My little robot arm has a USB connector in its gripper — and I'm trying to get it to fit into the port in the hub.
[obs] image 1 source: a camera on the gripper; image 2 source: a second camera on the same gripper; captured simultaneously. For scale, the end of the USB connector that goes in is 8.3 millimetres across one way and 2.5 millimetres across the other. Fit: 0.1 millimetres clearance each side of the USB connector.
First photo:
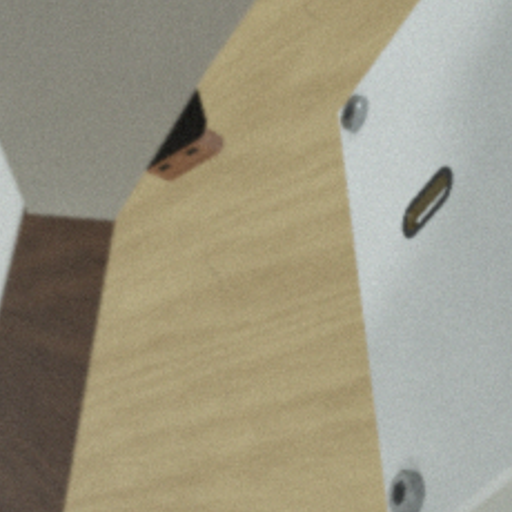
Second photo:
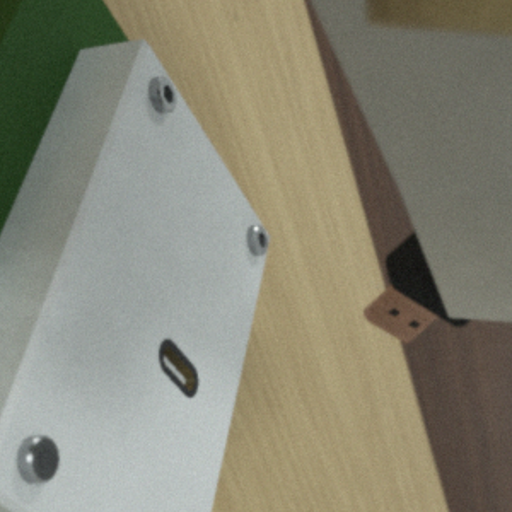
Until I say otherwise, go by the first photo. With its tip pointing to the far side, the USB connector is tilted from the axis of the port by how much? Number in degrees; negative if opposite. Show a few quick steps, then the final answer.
If it were straight, the USB connector would be seen about 73° from end-on
It's seen about 40° from end-on
Its tail end leans 73 - 40 = 33° to the near side, so its tip points to the far side
=> 33
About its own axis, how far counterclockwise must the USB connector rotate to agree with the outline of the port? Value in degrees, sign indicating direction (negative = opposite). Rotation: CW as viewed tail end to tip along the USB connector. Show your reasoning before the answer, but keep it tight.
Across its tip, its midline runs from (164, 175) to (224, 140)
Matched to the port, that would run from (164, 177) to (224, 139)
So it's rolled about 3° clockwise
=> 3
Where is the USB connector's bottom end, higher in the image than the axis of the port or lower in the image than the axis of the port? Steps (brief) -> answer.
Tip at (193, 158), port at (426, 202)
Gap along the axis ≈ 28.6 mm
Pushed straight in, it lands at (430, 224)
Its miss has a component of 20.1 px toward the bottom of the picture
Scale that way ≈ 8.92 px/mm
Offset = 20.1 / 8.92 = 2.3 mm
=> Lower
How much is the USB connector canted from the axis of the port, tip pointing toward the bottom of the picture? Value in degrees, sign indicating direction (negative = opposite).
7
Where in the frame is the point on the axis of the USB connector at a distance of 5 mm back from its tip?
(165, 144)
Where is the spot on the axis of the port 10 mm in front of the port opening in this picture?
(347, 180)
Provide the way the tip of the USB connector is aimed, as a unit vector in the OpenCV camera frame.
[0.64, 0.27, 0.72]
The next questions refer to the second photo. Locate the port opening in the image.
(179, 368)
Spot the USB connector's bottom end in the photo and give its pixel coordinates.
(385, 327)
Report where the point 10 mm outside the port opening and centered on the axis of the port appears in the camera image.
(248, 361)
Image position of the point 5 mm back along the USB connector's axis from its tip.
(411, 304)
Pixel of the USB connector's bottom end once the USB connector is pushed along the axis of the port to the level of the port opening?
(184, 348)
